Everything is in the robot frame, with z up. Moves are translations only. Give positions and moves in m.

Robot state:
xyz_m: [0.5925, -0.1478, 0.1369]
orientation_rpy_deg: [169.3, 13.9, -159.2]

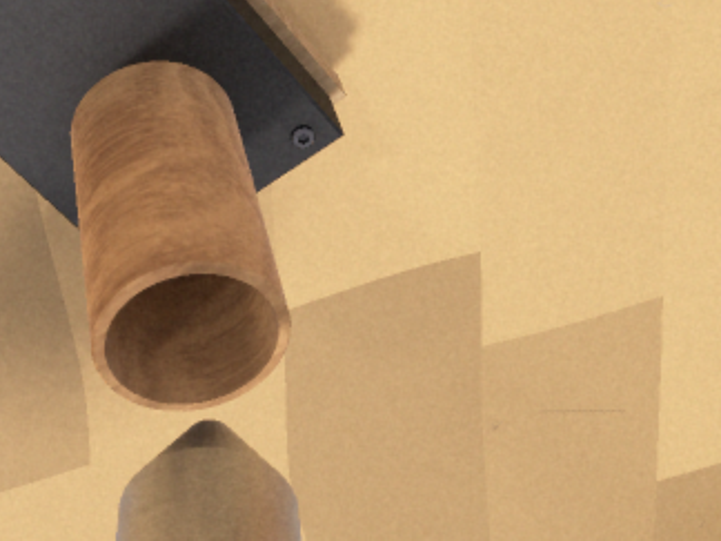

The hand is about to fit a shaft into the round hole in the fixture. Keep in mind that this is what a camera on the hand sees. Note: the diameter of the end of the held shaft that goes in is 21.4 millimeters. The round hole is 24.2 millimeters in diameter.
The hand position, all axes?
[0.5925, -0.1478, 0.1369]
